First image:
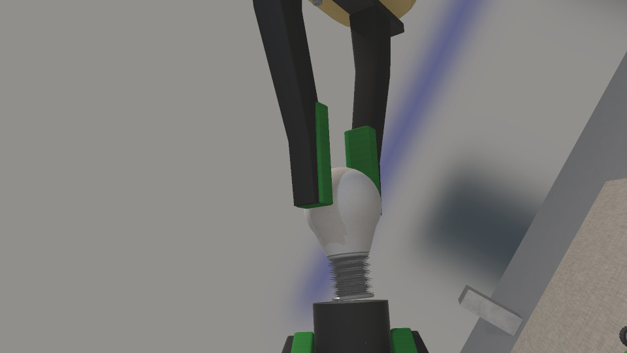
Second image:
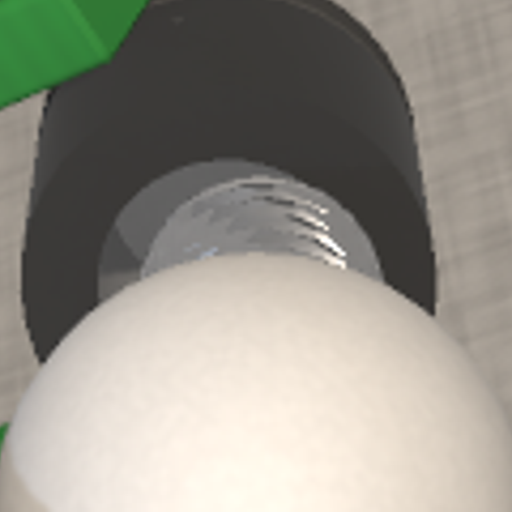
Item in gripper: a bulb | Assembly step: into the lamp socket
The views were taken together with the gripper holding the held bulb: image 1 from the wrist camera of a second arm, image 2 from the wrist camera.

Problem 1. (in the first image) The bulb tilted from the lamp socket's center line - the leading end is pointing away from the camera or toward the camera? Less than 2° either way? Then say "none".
none
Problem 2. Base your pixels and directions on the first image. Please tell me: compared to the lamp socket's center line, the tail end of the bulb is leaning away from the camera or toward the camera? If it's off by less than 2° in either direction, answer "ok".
ok
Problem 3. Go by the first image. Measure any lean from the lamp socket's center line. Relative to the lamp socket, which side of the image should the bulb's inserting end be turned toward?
Left
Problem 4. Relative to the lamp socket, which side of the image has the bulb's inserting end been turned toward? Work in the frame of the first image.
Right
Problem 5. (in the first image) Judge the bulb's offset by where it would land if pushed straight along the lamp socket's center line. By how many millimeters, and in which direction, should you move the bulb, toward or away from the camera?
2.0 mm toward the camera
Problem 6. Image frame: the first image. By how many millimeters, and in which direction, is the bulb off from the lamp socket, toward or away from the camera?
2.0 mm away from the camera
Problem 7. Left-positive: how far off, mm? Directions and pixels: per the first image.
-1.2 mm
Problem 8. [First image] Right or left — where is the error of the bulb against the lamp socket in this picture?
Right
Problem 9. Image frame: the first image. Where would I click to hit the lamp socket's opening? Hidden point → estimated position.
[350, 301]
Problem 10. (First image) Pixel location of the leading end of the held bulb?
[353, 299]
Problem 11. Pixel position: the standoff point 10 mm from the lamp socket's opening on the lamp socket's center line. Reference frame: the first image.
[348, 274]
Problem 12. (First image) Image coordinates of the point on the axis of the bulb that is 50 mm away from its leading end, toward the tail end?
[338, 173]
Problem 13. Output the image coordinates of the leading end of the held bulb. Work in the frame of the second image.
[262, 288]
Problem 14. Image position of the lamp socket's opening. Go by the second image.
[228, 284]
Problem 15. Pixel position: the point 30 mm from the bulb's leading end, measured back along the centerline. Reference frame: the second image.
[262, 487]
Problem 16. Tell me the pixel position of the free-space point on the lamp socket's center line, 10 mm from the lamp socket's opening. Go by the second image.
[228, 351]
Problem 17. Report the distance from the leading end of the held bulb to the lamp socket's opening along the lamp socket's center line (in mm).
0.8 mm
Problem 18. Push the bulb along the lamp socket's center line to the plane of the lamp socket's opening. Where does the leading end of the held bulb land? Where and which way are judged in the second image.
[262, 283]
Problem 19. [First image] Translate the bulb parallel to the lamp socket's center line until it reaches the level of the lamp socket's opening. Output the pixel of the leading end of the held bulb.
[353, 301]
